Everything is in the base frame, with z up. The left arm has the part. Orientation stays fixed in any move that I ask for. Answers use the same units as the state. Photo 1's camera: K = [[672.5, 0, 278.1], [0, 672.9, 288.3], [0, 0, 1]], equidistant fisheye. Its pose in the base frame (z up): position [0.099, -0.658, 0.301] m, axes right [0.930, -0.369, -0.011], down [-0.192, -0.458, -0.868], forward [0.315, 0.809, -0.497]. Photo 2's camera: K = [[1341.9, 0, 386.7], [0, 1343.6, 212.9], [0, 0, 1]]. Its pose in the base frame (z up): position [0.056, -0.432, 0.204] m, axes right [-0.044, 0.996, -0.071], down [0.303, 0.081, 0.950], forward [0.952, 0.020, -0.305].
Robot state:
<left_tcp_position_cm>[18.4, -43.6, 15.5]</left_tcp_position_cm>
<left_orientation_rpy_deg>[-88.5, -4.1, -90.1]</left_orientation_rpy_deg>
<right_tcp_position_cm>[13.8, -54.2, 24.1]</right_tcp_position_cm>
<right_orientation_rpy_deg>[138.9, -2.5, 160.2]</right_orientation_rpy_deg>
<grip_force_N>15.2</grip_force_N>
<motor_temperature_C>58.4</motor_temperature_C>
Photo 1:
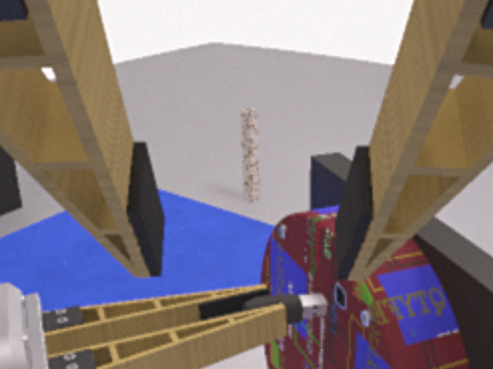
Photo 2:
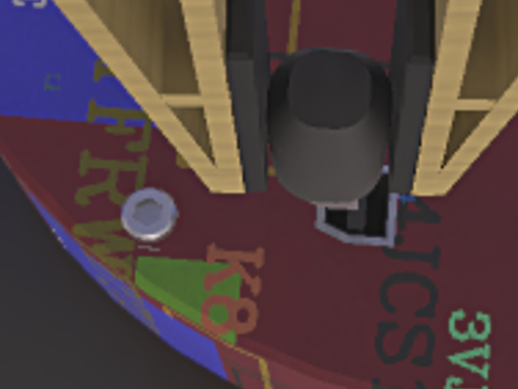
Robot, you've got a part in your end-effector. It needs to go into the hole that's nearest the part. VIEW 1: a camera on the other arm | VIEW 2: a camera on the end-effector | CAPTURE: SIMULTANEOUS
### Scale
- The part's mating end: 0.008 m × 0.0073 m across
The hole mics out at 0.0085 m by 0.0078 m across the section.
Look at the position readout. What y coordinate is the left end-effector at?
-43.6 cm

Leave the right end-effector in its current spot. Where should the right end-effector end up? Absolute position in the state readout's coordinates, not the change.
[13.8, -54.2, 24.1]
